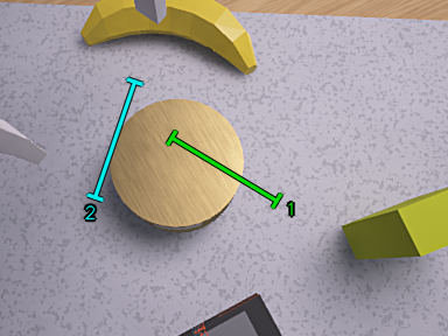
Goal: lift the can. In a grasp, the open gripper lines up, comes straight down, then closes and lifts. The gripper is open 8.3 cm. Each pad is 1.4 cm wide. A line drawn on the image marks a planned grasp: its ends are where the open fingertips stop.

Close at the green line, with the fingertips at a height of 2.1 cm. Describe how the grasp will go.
A finger hits the can on the way in.
